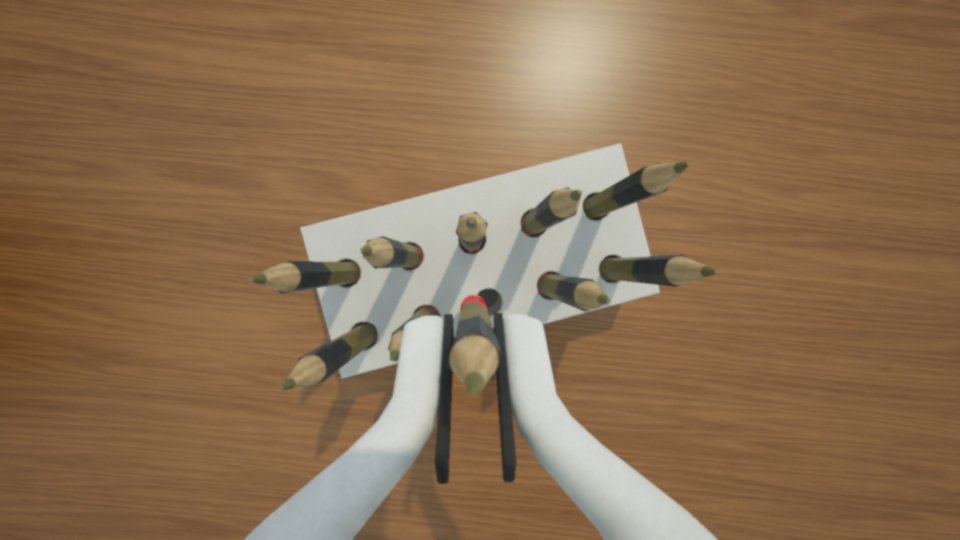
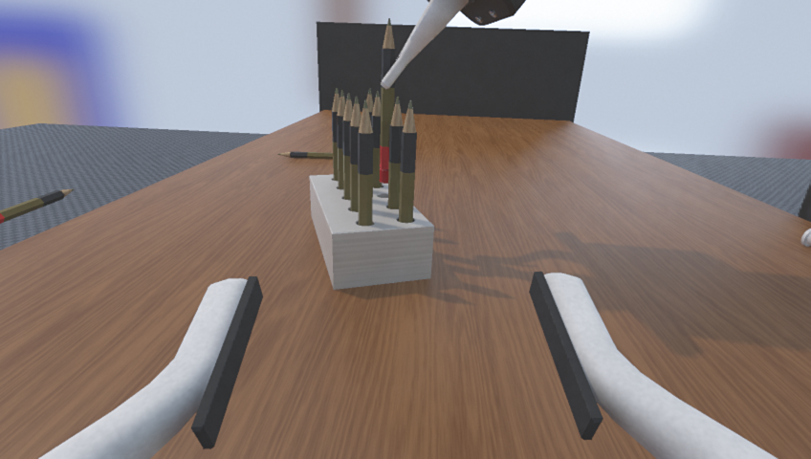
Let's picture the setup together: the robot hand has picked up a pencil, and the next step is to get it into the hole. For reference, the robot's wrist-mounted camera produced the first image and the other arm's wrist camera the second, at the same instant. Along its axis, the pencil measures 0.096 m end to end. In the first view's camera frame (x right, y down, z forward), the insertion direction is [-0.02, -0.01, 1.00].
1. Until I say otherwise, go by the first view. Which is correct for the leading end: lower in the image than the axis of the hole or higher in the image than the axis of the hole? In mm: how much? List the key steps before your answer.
Leading end at (473, 306), hole at (488, 302)
Gap along the axis ≈ 10.8 mm
Pushed straight in, it lands at (473, 303)
Its miss has a component of 1.4 px toward the bottom of the picture
Scale that way ≈ 2.73 px/mm
Offset = 1.4 / 2.73 = 0.5 mm
=> 0.5 mm lower

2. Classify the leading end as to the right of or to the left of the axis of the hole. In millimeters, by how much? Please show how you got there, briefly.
Leading end at (473, 306), hole at (488, 302)
Gap along the axis ≈ 10.8 mm
Pushed straight in, it lands at (473, 303)
Its miss has a component of 15.5 px to the left
Scale that way ≈ 2.73 px/mm
Offset = 15.5 / 2.73 = 5.7 mm
=> 5.7 mm left

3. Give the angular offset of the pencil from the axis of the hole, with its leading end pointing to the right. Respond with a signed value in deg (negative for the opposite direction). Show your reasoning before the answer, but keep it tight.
Leading end at (473, 306)
50 mm back along its center line: (473, 329)
If it were straight, that would be at (473, 329)
The difference has a component of 0.0 px to the right
At about 4.52 px/mm, that's 0.0 / 4.52 = 0.0 mm
Its back end leans asin(0.0 / 50) = 0° that way
=> 0
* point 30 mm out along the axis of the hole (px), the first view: (492, 311)
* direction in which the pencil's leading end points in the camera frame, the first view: [-0.02, -0.01, 1.00]
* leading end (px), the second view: (385, 182)
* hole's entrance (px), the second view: (384, 195)
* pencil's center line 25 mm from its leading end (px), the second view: (386, 143)
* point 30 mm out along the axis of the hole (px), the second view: (385, 151)
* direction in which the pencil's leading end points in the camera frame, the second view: [-0.04, 0.93, 0.37]
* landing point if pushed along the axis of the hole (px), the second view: (385, 198)

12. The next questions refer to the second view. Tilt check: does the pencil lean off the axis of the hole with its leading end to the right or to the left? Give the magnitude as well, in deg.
0°
